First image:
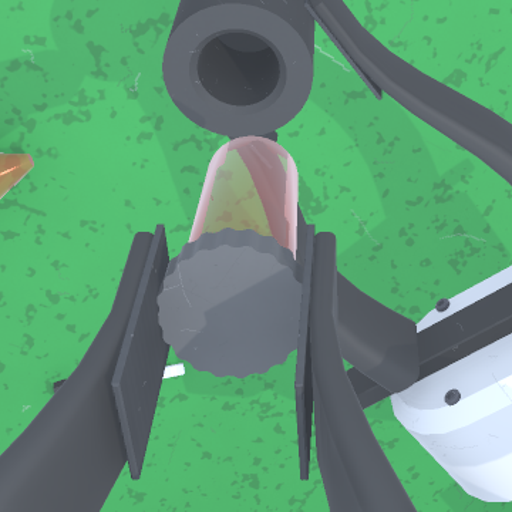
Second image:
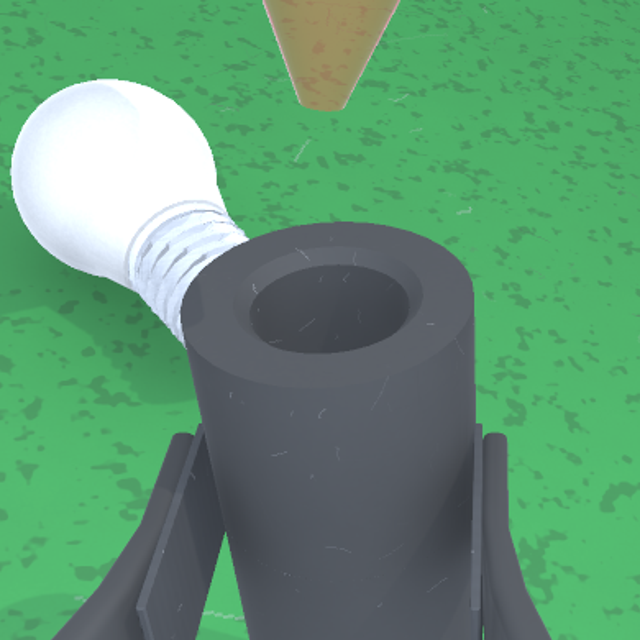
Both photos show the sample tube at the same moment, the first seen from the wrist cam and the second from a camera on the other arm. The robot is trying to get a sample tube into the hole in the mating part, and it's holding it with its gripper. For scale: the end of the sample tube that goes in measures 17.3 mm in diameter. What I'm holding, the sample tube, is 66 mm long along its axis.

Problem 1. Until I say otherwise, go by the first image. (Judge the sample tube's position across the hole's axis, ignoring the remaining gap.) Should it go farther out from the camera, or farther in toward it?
Farther in toward the camera, 3 mm.
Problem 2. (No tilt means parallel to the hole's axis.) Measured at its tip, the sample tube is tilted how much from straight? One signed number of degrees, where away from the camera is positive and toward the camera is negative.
+12°
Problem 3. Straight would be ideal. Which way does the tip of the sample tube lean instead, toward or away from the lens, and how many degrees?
Away from the lens, 12°
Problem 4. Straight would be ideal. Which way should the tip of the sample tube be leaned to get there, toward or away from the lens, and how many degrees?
Toward the lens, 12°
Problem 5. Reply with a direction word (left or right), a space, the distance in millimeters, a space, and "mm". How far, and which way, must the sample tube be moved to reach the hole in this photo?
left 6 mm
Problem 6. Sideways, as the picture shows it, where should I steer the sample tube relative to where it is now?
Further left
